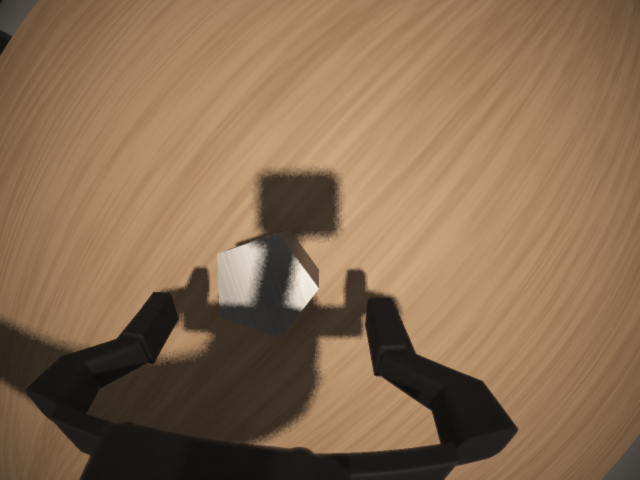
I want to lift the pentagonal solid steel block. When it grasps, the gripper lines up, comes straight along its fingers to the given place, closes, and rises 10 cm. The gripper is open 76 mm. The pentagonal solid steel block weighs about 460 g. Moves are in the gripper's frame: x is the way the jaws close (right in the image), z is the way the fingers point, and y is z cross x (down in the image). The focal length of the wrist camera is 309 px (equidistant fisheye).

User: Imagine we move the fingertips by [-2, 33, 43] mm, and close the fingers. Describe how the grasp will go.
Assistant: It slips out as the fingers close.

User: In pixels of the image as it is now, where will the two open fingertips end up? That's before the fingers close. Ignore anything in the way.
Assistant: [213, 308] and [347, 311]

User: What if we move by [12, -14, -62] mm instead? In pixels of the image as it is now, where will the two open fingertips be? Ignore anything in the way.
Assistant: [117, 416] and [459, 432]
